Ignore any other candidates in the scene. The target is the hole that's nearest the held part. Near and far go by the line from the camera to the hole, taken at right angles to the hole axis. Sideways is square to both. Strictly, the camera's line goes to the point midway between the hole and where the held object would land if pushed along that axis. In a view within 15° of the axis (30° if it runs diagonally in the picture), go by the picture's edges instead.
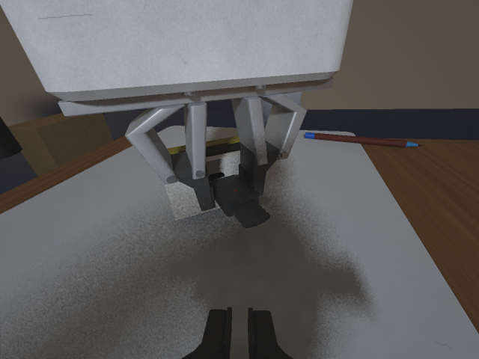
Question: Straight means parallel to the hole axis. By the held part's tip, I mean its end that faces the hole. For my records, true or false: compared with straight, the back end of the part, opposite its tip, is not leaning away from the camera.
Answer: True
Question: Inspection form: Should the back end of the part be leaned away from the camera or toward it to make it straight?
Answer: The back end should be leaned 2° away from the camera.
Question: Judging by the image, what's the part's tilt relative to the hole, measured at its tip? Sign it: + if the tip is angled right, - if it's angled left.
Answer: -7°
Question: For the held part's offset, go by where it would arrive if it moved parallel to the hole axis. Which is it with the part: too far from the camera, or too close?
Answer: Too far from the camera, 1.6 mm.
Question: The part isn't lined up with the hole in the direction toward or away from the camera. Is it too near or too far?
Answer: Too far
